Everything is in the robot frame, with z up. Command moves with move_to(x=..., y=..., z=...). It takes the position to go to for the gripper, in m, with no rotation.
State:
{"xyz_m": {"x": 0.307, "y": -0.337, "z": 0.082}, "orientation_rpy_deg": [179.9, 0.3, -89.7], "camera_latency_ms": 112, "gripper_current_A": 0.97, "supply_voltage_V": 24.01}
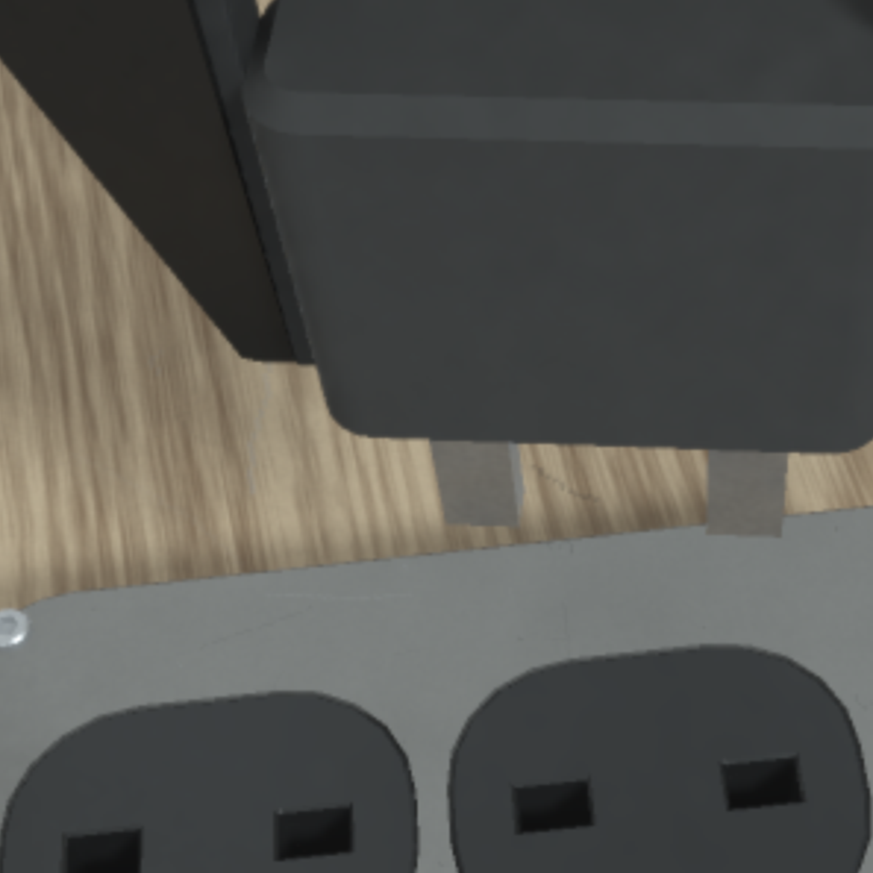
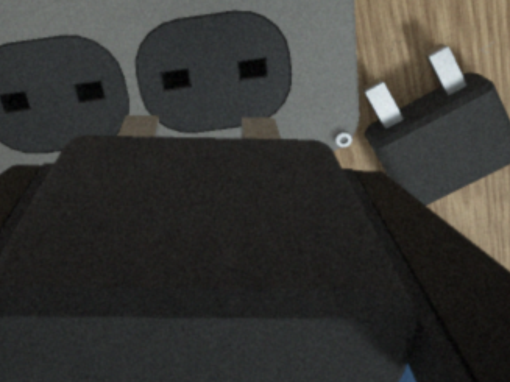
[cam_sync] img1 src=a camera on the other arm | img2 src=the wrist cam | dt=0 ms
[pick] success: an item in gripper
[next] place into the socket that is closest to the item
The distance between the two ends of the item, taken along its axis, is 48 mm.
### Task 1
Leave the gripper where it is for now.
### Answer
move_to(x=0.307, y=-0.337, z=0.082)
